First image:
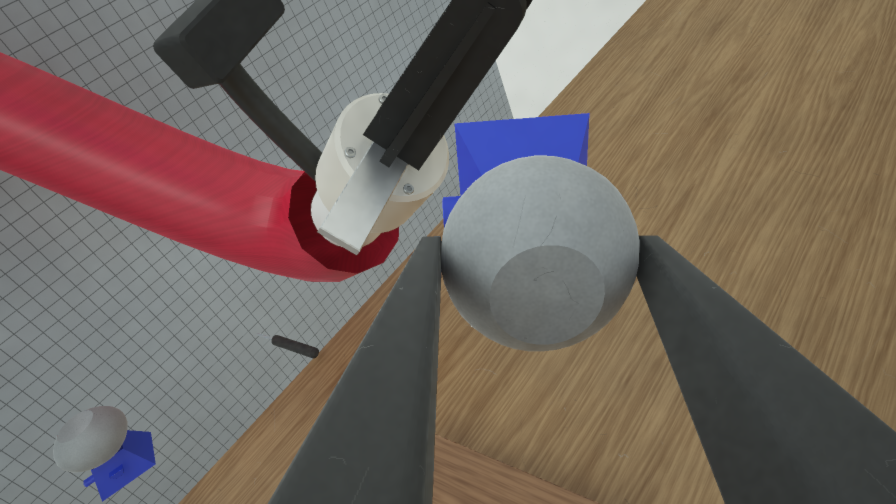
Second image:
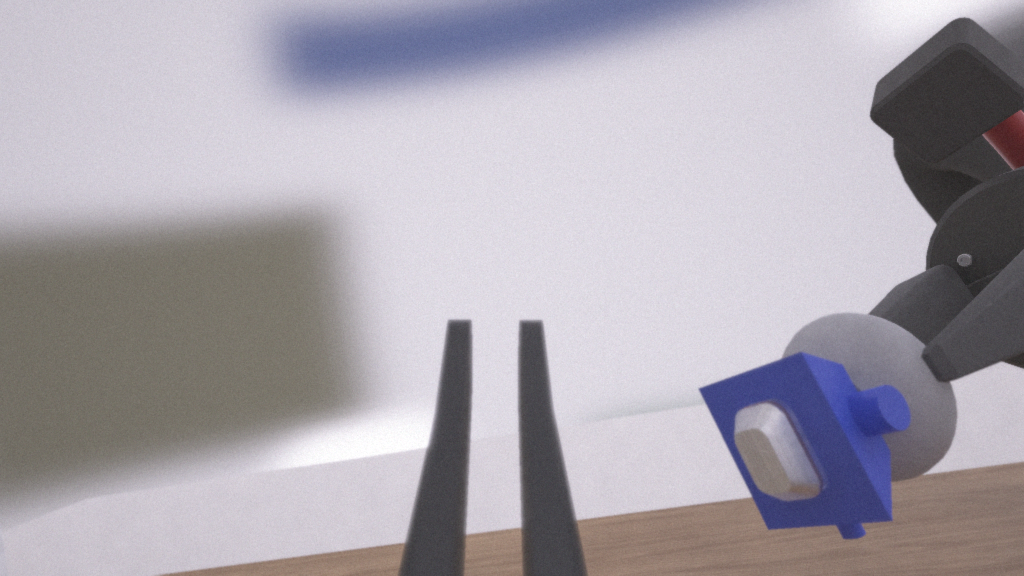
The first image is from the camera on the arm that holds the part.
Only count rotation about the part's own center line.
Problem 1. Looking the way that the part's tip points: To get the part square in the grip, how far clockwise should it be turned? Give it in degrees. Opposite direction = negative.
4
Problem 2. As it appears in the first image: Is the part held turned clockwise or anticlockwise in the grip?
Anticlockwise
